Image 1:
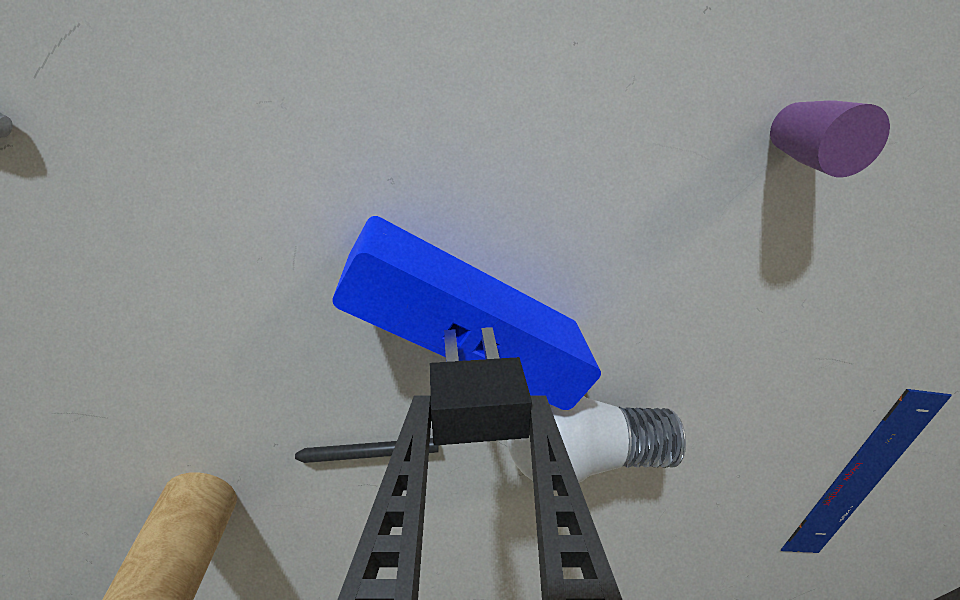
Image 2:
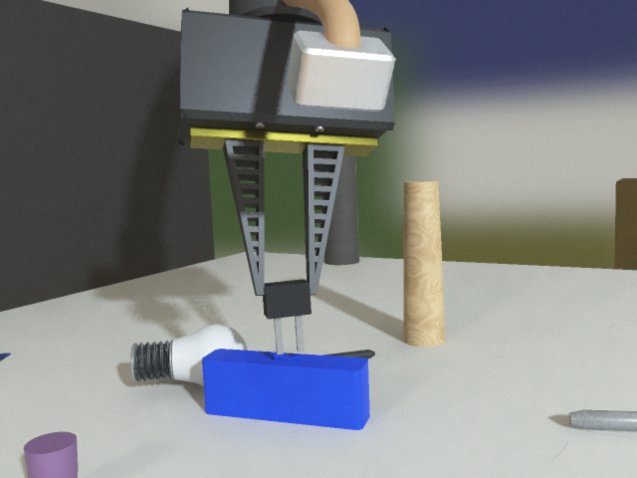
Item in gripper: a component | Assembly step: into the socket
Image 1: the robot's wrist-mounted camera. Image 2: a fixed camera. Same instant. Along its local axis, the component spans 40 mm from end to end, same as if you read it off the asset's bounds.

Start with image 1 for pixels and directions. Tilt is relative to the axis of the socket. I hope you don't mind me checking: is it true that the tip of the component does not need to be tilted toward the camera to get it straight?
Yes
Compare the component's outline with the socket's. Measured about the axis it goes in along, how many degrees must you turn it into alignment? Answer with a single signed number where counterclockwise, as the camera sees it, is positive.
-32 degrees
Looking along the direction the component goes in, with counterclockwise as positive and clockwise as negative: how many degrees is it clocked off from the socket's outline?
32°
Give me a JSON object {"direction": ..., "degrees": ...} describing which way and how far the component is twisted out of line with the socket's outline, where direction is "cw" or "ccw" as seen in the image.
{"direction": "ccw", "degrees": 32}
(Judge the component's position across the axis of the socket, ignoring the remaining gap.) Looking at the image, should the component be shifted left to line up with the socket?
No
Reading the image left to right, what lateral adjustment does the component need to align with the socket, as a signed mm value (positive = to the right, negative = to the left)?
+0.8 mm
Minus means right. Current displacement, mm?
0.8 mm
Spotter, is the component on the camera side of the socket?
Yes
